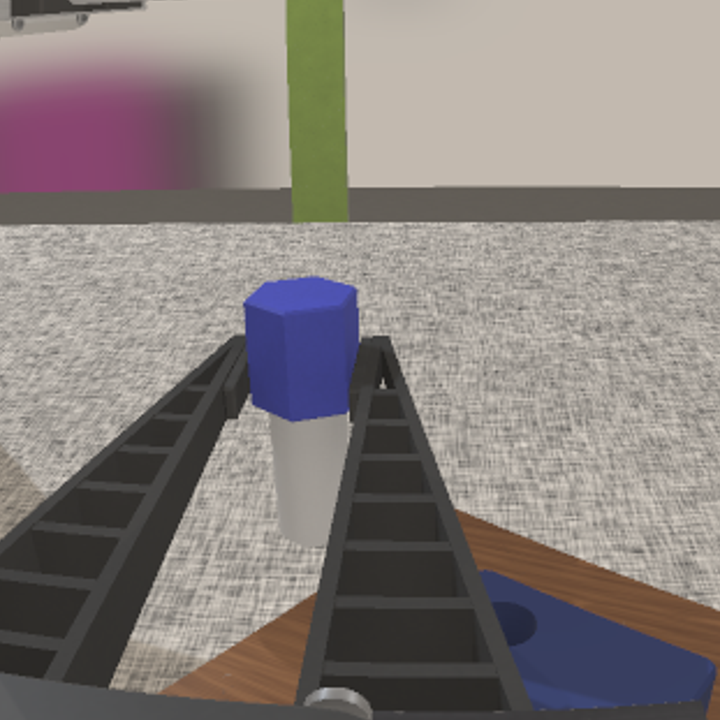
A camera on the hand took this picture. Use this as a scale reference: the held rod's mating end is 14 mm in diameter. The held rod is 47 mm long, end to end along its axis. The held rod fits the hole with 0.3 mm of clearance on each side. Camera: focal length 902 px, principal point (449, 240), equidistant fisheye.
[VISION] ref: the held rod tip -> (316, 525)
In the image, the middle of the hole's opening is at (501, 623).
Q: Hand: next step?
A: Shift the held rod 36.0 mm to the right and 0.7 mm further from the camera. Then slide it straight in.
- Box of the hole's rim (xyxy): [466, 601, 537, 647]
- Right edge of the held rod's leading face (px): (352, 525)
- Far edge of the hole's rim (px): (498, 601)
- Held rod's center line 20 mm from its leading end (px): (309, 433)
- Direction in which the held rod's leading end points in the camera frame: [0.00, 0.96, 0.27]
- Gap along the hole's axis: 26.6 mm
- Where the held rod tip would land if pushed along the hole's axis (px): (326, 629)
